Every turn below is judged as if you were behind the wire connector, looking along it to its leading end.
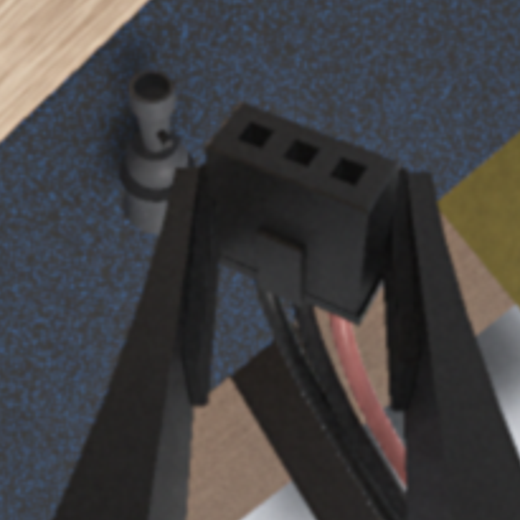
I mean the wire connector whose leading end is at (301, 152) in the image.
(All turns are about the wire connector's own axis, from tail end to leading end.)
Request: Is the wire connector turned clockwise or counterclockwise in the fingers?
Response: Counterclockwise

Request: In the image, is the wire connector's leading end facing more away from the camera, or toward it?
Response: Toward
